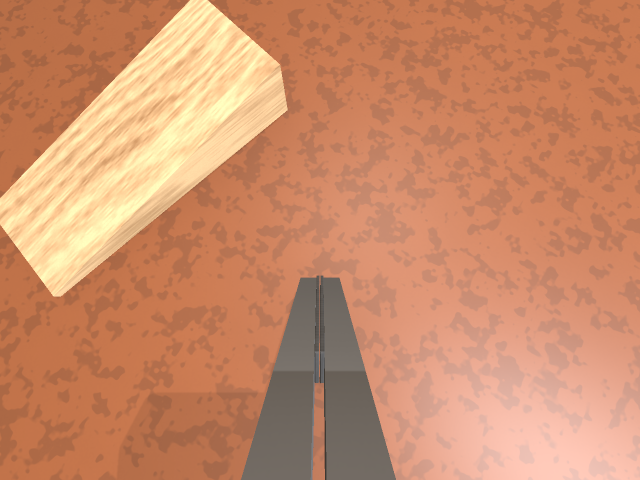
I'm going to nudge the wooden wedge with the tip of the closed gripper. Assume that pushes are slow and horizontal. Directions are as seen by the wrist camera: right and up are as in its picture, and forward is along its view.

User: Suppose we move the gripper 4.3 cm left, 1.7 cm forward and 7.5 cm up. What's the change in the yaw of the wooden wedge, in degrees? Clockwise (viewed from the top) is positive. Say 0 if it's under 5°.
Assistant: -19

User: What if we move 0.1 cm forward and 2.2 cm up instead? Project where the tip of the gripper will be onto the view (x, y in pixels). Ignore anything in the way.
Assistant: (319, 226)

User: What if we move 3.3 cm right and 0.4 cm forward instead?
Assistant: (409, 285)
